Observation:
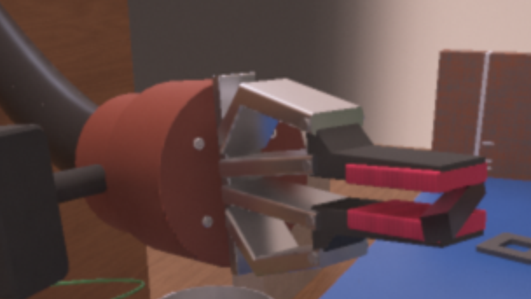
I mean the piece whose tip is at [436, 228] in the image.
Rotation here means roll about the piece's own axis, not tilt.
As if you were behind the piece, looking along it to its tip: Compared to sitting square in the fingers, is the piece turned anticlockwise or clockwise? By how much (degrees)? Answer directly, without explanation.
11° clockwise
